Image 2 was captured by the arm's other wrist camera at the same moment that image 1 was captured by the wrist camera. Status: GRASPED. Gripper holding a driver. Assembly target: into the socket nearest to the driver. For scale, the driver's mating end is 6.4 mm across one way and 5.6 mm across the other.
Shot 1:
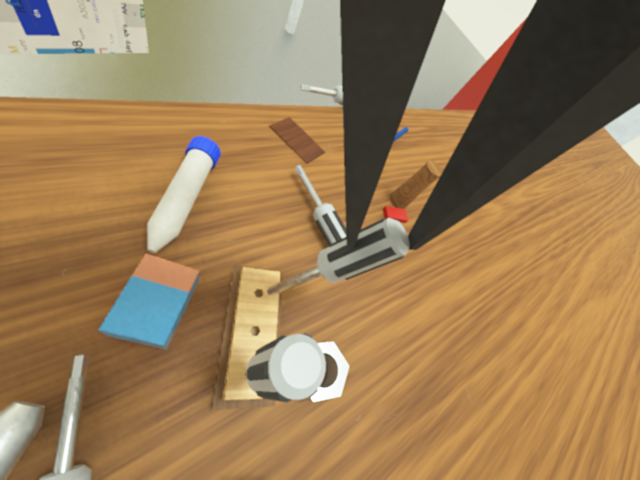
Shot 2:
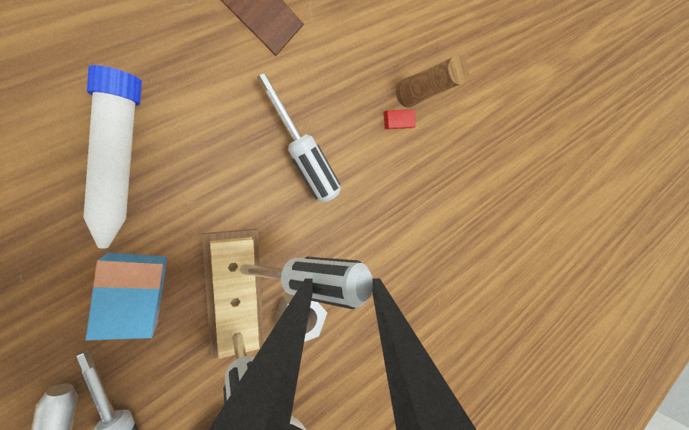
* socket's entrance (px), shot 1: (259, 293)

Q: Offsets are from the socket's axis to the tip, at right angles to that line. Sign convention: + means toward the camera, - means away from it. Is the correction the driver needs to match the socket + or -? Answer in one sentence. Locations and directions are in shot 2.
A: The correction is +.

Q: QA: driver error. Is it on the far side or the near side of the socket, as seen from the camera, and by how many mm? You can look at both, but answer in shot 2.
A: Far side, 1.7 mm
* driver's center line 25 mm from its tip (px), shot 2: (267, 272)

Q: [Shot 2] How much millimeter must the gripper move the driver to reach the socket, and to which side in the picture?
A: 5.7 mm to the left

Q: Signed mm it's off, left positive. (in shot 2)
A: -5.7 mm
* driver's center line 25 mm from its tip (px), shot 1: (297, 279)
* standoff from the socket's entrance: 6.0 mm
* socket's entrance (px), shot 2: (233, 267)
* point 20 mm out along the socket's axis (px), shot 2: (235, 276)
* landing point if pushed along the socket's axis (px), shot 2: (242, 266)
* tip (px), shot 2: (243, 268)
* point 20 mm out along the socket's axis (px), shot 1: (266, 283)
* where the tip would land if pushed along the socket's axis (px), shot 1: (267, 294)
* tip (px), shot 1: (270, 291)

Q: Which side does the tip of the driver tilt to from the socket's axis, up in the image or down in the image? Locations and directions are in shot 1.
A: down

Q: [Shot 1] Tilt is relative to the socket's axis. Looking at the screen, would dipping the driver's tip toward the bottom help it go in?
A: No
